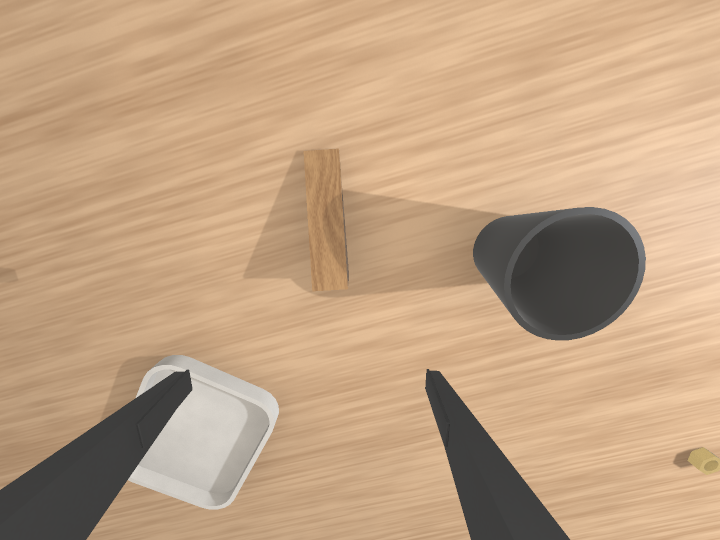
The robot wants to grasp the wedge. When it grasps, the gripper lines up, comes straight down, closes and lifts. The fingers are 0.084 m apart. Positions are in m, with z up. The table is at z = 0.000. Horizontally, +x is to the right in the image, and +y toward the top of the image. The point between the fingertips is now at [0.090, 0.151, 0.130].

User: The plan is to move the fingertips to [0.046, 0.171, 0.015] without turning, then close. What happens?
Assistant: A finger hits the wedge on the way in.
